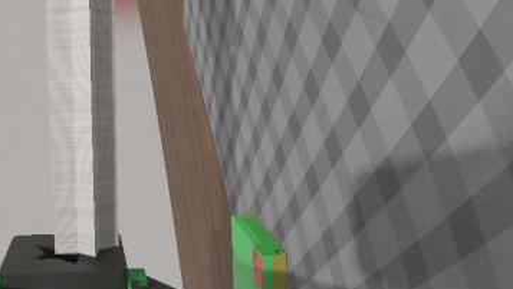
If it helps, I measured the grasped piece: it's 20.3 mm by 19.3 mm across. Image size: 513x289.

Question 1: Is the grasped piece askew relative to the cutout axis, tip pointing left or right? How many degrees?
0.2° left
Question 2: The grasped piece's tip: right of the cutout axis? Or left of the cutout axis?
Right
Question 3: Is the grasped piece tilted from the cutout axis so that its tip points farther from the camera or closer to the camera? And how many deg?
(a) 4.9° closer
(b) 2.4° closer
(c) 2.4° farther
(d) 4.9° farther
b
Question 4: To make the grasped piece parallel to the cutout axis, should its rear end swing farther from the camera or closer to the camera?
Closer
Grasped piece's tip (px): (84, 248)
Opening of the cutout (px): (64, 250)
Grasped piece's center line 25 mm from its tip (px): (81, 168)
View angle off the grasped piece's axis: 73.0°
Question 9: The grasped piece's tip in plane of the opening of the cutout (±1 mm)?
Yes
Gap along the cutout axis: 0.5 mm
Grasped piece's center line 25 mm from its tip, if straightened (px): (81, 168)
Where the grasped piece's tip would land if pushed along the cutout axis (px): (84, 249)
